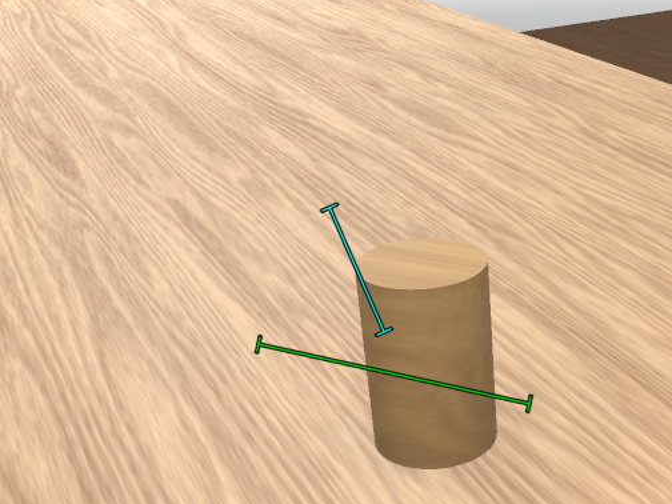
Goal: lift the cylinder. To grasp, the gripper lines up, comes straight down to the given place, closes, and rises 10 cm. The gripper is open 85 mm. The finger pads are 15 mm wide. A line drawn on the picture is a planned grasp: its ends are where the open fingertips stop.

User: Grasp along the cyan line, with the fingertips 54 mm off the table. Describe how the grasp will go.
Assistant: The fingers miss it, and close on air.
